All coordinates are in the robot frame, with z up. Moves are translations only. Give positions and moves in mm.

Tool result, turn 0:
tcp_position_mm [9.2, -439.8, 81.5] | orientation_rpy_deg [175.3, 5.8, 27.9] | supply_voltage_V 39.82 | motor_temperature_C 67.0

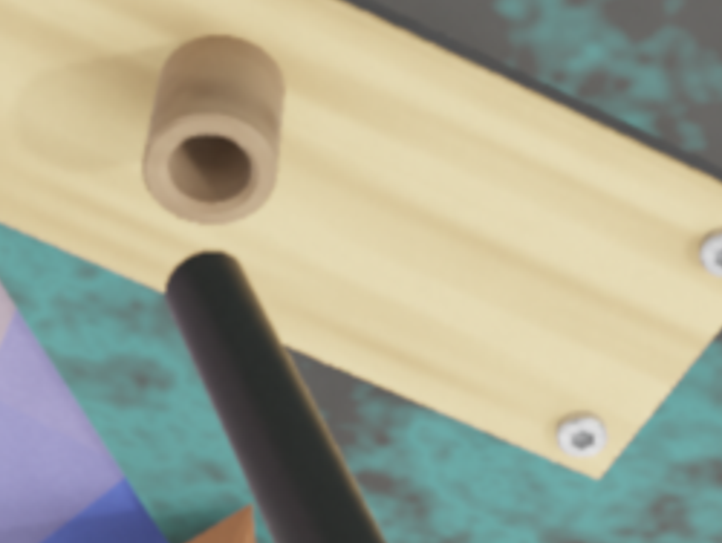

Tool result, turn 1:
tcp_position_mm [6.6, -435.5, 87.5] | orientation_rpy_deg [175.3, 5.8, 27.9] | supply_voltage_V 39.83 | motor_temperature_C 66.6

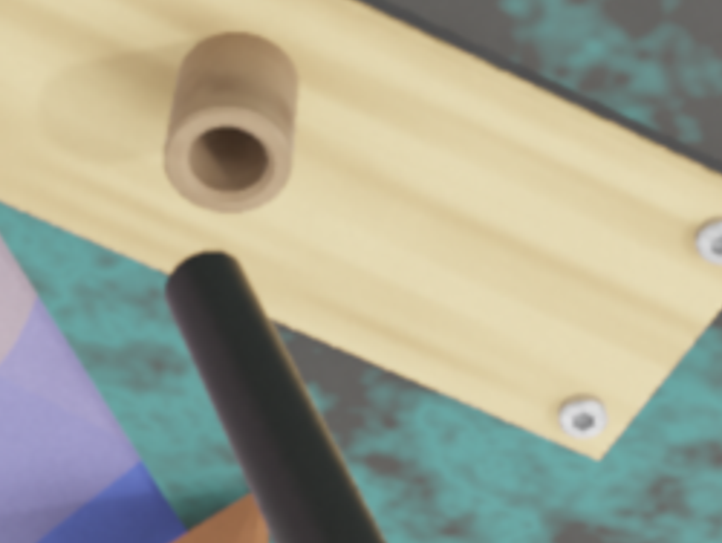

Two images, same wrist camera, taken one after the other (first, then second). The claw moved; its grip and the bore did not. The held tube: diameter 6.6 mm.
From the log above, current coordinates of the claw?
[6.6, -435.5, 87.5]
